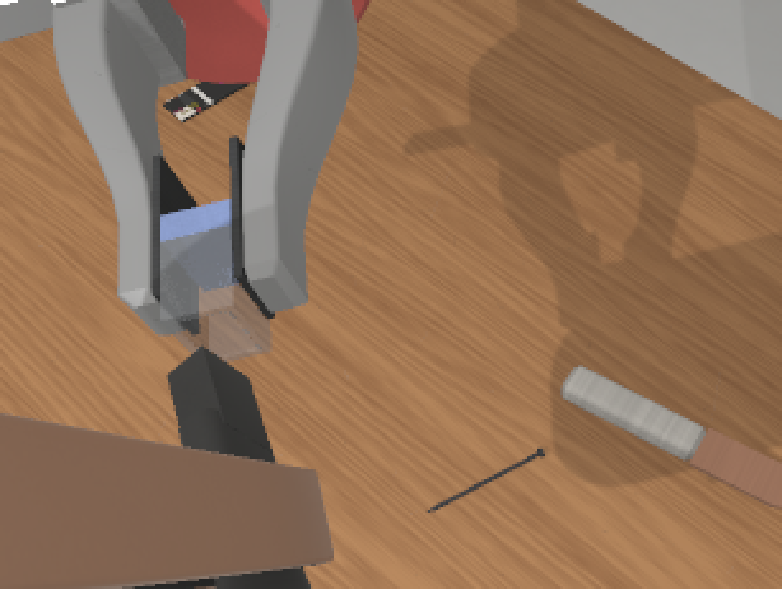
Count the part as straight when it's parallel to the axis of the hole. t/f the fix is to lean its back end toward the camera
false

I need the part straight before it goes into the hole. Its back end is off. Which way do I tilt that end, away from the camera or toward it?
Away from the camera.

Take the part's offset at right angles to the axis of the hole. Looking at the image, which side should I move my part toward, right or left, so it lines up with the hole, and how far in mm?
Right, 1.9 mm

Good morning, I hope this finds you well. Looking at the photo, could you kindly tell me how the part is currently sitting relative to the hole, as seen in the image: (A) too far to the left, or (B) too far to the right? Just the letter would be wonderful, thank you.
A

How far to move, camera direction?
3.8 mm away from the camera.

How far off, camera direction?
3.8 mm too close to the camera.

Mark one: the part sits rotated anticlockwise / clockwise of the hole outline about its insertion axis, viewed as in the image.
anticlockwise

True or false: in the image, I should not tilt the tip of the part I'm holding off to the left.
True

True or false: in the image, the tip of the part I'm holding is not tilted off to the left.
False

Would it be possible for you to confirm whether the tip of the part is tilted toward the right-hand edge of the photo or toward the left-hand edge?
It is tilted toward the left-hand edge.

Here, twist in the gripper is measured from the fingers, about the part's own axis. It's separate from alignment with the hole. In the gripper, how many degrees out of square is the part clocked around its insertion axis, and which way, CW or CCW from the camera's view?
7° CCW

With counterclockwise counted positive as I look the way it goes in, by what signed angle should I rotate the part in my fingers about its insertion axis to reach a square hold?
-7°

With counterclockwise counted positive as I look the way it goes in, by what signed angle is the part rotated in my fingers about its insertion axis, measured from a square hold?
7°
